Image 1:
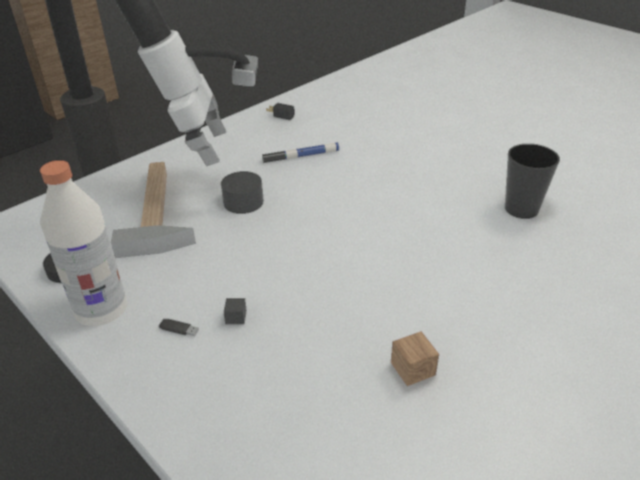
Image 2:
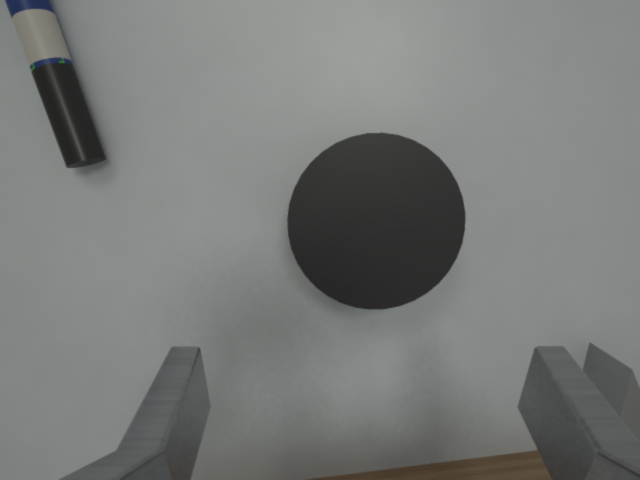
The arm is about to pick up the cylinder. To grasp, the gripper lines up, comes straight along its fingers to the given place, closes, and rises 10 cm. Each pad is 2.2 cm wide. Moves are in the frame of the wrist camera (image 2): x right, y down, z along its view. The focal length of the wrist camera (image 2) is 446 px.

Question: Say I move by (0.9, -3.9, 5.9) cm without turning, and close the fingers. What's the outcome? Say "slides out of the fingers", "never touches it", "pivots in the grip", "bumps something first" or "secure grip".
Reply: secure grip

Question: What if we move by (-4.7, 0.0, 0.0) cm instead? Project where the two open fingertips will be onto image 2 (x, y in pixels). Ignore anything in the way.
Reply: (23, 378) and (340, 378)

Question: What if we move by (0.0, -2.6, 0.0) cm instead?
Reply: (205, 275) and (525, 274)

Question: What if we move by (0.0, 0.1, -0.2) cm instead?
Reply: (204, 386) and (528, 386)
